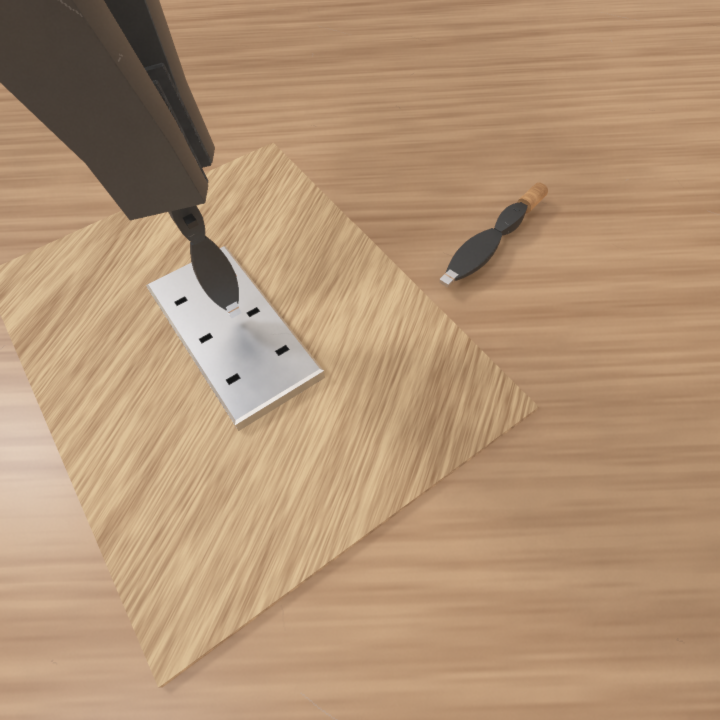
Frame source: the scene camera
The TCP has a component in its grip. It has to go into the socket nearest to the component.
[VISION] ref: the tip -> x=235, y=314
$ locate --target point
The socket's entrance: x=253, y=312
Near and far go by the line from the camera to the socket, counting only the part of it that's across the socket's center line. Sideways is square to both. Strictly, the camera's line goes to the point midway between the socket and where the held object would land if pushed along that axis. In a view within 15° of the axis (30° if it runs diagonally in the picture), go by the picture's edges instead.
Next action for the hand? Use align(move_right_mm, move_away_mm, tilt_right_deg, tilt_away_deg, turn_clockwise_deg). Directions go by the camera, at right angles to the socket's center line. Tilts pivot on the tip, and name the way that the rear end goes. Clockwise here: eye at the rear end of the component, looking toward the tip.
align(6.7, 1.7, 4, -5, -2)

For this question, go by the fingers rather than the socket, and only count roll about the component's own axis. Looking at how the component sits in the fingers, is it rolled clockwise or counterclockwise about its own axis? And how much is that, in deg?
counterclockwise, 29°
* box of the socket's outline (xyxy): [245, 306, 260, 317]
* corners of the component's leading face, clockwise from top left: x=229, y=315, x=239, y=309, x=241, y=313, x=231, y=318
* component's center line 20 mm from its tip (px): x=217, y=278
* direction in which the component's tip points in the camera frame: [0.13, 0.56, 0.82]
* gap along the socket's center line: 4 mm
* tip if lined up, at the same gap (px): x=251, y=305
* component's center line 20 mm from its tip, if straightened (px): x=222, y=280
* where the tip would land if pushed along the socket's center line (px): x=238, y=320
